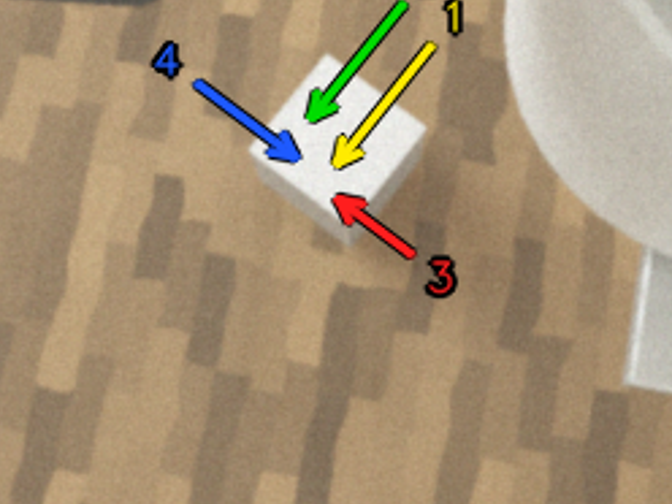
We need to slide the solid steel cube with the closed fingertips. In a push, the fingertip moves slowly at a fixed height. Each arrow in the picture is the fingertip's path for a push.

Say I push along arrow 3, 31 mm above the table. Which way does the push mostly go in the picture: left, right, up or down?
left

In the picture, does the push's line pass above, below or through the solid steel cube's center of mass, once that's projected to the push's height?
Below it

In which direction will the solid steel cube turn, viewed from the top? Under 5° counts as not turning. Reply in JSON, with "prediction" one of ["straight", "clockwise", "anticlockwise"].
{"prediction": "clockwise"}
